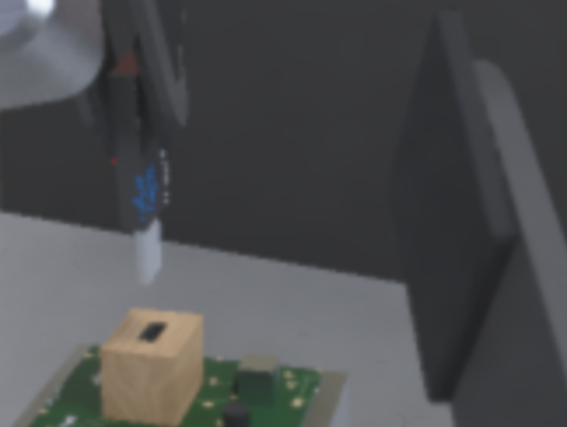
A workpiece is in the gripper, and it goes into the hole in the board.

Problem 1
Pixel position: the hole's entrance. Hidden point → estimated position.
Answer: (152, 331)
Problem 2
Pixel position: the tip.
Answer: (150, 274)
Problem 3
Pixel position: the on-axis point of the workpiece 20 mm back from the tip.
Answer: (143, 187)
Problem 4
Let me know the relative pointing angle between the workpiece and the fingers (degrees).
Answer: 11
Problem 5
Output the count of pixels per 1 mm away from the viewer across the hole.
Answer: 2.0
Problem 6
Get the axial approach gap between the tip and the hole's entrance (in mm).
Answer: 12.7
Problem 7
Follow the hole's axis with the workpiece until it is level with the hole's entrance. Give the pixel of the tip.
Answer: (152, 332)
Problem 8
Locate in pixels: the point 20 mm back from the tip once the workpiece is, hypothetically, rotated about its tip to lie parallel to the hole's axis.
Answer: (147, 179)
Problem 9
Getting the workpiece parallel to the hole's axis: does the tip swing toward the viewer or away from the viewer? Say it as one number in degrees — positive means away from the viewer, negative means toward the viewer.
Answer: -11
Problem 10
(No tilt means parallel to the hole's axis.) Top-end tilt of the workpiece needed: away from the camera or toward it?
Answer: The top end needs tilting 11° away from the camera.
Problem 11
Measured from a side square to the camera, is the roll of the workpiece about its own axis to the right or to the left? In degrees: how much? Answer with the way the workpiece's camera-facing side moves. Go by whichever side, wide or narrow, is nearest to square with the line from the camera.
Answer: Can't tell exactly from this view: somewhere between 43 degrees left and 3 degrees left. I'd look again from closer, or from another side.
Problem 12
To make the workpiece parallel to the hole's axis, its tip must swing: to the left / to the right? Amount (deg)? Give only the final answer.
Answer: 3 degrees left
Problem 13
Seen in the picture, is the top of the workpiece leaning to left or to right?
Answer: left
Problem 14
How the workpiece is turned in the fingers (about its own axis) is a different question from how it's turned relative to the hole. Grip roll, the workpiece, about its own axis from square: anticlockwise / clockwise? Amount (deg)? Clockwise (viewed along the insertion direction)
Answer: Unclear from this view: probably between 34 degrees clockwise and 6 degrees anticlockwise. I'd look again from closer, or from another side.
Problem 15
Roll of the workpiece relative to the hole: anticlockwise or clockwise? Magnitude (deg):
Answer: Unclear from this view: somewhere between 26 degrees clockwise and 14 degrees anticlockwise. A closer look or another angle would help.
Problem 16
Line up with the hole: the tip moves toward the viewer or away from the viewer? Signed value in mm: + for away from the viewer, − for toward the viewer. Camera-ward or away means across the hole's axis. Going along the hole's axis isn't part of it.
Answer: 0.4
